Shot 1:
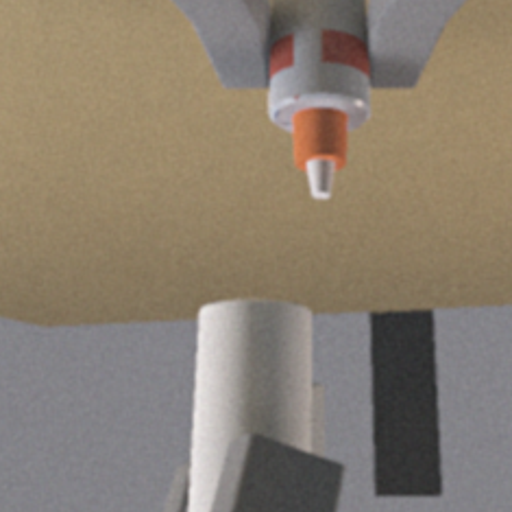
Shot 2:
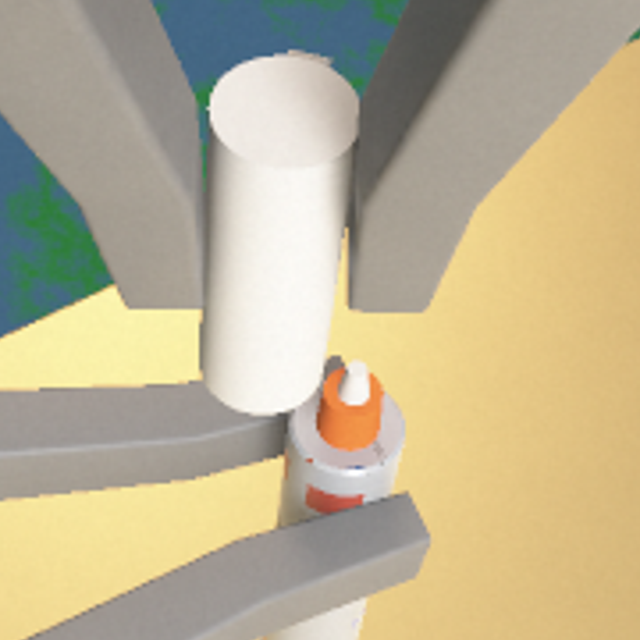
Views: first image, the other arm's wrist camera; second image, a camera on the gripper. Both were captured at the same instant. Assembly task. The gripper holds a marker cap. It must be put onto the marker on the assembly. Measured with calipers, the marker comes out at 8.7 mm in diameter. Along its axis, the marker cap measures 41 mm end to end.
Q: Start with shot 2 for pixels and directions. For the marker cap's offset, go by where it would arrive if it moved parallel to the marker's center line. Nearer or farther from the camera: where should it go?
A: farther

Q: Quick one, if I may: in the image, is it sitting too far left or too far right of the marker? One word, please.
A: left

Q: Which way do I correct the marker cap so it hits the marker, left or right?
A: right

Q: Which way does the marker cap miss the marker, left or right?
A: left
